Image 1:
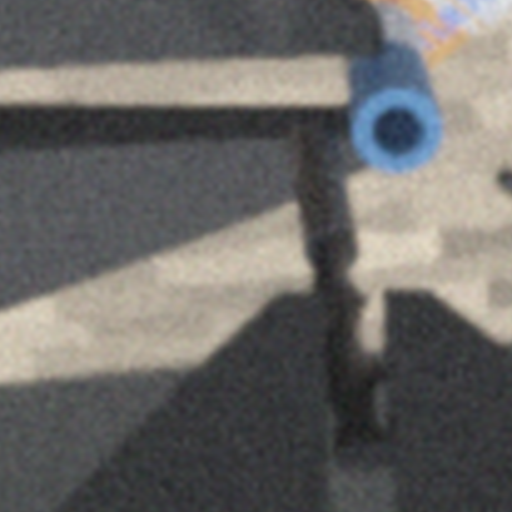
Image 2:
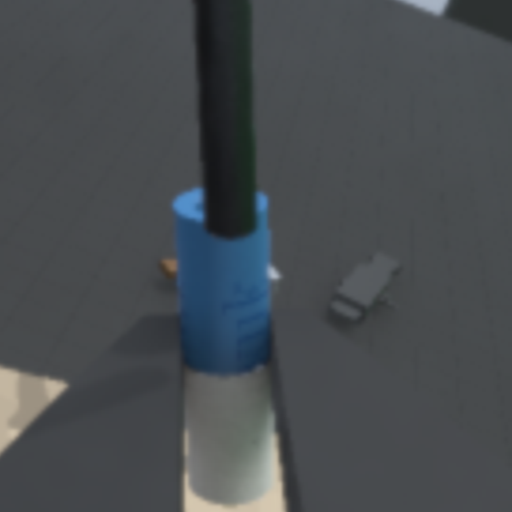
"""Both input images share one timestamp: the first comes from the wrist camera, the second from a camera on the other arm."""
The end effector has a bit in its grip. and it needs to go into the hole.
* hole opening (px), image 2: (220, 203)
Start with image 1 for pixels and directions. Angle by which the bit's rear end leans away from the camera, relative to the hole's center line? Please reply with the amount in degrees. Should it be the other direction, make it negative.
0
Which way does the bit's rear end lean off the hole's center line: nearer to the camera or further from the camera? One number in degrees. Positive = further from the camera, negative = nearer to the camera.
0
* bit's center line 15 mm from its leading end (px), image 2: (225, 88)
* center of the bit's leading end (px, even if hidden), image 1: (312, 141)
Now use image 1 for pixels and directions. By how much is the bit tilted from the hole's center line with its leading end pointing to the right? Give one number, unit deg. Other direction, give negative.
-2
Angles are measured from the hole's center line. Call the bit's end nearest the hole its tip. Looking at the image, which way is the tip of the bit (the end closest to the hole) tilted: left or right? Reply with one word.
left
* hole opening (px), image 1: (397, 131)
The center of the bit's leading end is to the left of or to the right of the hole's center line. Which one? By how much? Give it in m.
0.0097 m left
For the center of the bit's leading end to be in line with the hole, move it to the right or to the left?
right
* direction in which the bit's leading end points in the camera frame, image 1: [-0.07, -0.38, 0.92]
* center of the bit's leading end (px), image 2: (231, 232)
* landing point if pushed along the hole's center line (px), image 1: (312, 139)
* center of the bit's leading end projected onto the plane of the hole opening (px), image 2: (231, 238)
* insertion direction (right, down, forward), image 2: [0.05, 0.91, 0.41]
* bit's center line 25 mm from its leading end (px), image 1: (327, 227)
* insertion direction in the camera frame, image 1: [-0.03, -0.38, 0.92]
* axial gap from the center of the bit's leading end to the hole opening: 0.0007 m
